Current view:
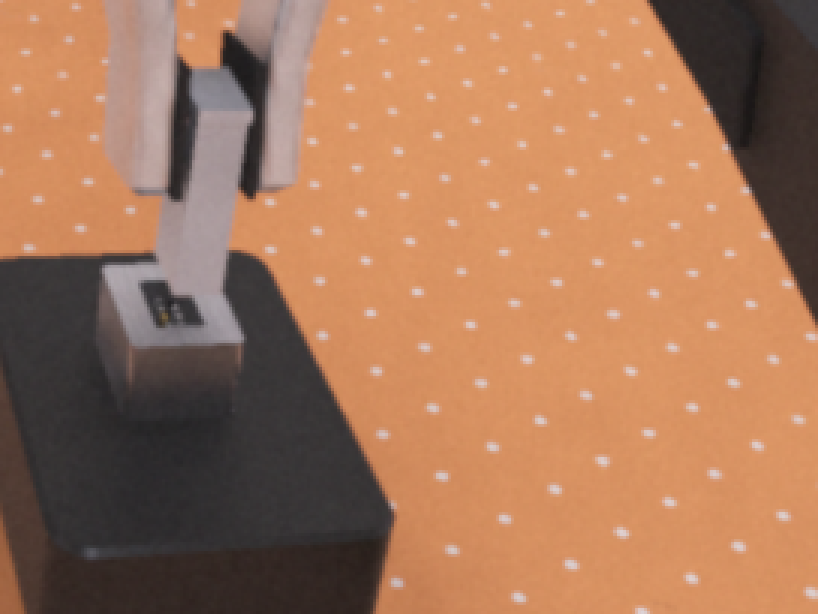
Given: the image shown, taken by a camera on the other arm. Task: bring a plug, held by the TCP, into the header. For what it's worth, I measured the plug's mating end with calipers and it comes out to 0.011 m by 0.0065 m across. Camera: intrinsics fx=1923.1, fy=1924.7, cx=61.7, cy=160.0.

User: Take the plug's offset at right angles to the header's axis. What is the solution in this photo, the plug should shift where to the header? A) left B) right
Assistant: A
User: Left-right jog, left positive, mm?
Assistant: 2 mm
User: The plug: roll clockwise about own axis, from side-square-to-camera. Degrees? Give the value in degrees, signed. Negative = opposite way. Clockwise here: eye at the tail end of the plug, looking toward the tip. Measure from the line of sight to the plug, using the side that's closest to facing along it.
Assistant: -19
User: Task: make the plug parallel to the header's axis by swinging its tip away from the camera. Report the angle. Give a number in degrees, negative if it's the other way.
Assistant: 1
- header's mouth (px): (171, 302)
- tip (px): (187, 274)
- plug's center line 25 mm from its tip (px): (210, 111)
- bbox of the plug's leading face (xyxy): [154, 253, 220, 297]
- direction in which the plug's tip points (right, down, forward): [-0.09, 0.88, 0.48]
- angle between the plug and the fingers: 9°
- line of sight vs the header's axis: 57°
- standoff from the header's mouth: 5 mm
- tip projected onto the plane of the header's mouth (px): (183, 305)
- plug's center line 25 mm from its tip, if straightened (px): (208, 112)
